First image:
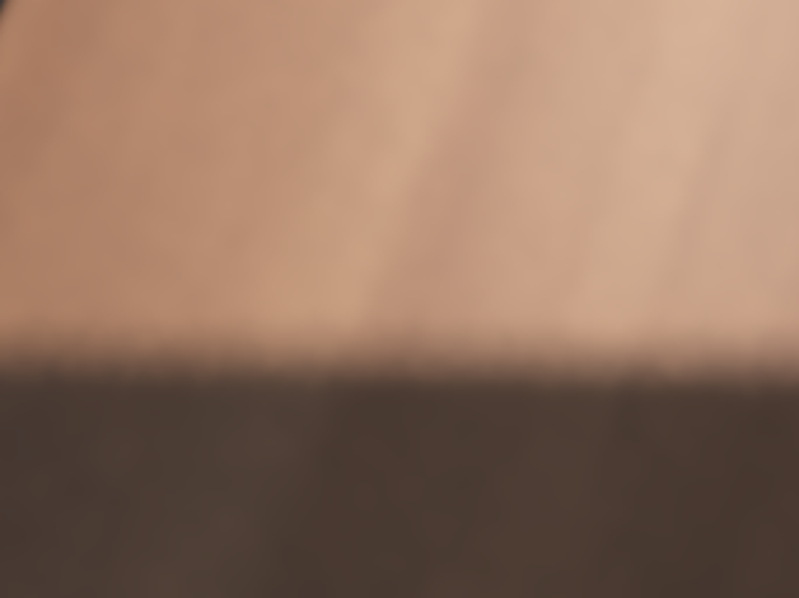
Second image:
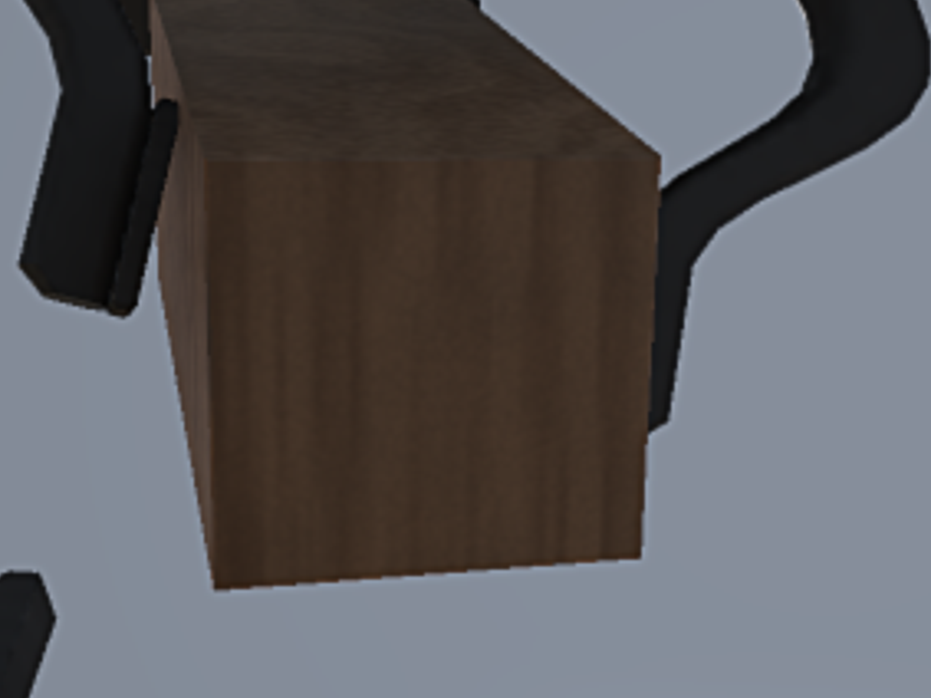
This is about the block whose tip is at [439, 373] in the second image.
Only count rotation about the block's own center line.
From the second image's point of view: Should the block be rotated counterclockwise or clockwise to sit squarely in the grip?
Clockwise
